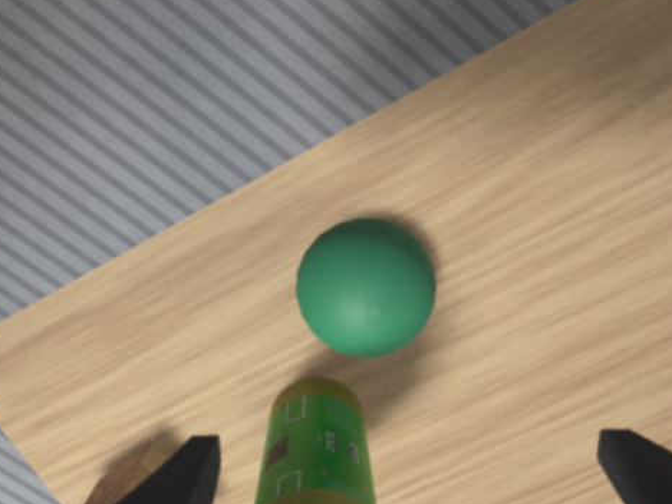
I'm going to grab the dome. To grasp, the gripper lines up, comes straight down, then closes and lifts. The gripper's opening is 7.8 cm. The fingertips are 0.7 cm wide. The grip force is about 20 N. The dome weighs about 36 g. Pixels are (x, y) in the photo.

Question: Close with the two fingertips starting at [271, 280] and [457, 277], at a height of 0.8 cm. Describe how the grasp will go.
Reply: It's held firmly, and lifts cleanly.
